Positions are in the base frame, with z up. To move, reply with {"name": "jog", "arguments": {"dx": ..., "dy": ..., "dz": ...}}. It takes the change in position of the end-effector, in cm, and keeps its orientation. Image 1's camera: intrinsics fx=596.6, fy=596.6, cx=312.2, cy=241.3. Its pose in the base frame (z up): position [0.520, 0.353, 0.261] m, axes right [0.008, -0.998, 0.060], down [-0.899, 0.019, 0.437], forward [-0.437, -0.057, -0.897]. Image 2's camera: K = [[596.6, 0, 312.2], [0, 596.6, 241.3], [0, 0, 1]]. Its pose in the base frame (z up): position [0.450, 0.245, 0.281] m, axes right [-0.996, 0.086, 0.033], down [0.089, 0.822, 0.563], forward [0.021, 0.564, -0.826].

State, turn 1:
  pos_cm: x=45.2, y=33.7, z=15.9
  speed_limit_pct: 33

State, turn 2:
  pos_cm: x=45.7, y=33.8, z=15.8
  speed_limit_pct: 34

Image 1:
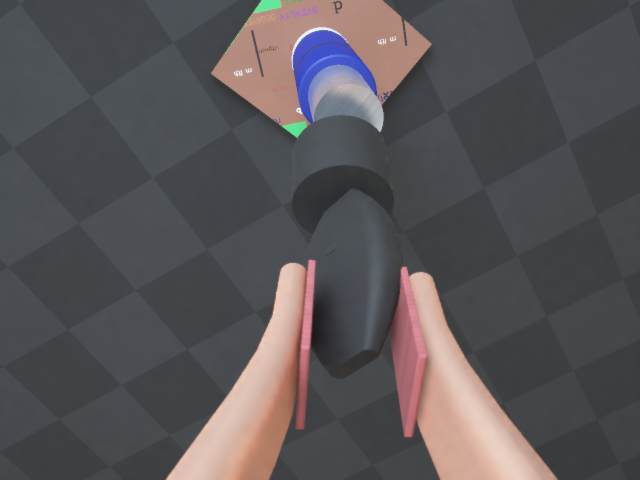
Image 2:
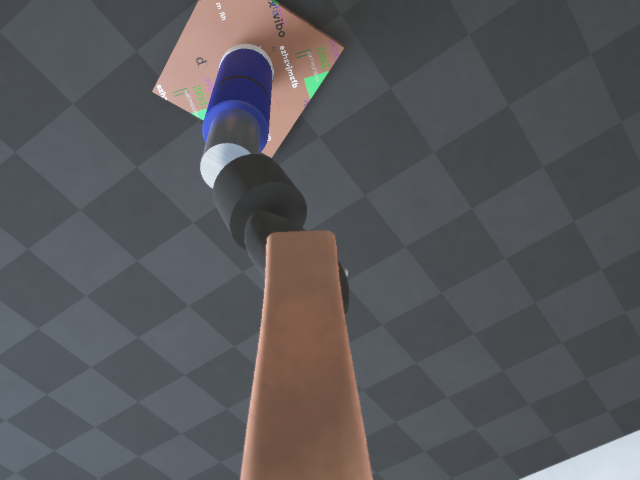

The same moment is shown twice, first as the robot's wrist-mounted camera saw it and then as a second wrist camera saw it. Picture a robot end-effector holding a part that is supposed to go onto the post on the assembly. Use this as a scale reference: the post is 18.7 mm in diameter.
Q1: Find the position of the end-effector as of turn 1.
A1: x=45.2, y=33.7, z=15.9
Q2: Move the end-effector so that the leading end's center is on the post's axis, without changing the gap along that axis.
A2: {"name": "jog", "arguments": {"dx": 0.7, "dy": -0.3, "dz": 0.0}}
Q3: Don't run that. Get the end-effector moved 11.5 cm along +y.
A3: {"name": "jog", "arguments": {"dx": 0.0, "dy": 11.5, "dz": 0.0}}
